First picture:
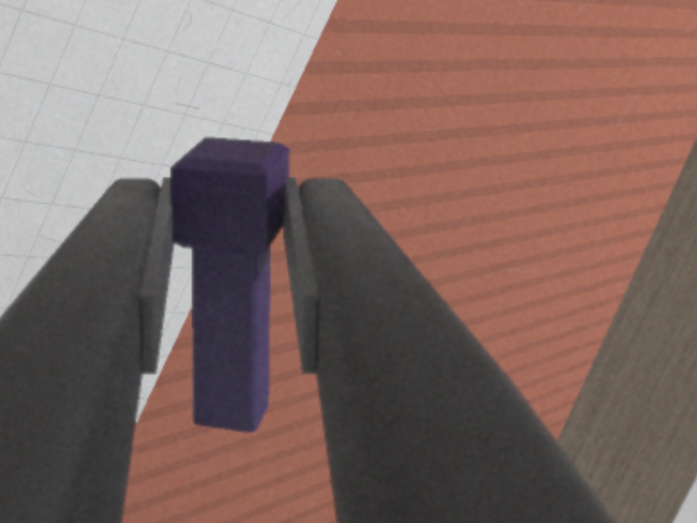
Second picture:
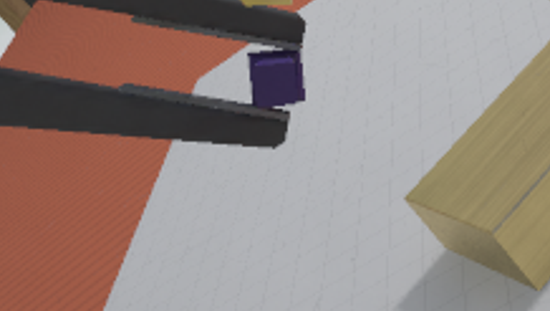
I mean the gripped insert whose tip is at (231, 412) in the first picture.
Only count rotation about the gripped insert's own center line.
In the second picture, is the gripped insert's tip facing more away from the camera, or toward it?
Toward
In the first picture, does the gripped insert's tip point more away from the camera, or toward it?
Away
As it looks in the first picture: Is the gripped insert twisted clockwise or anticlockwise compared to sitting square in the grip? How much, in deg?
Clockwise, 16°
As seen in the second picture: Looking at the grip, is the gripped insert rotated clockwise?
No
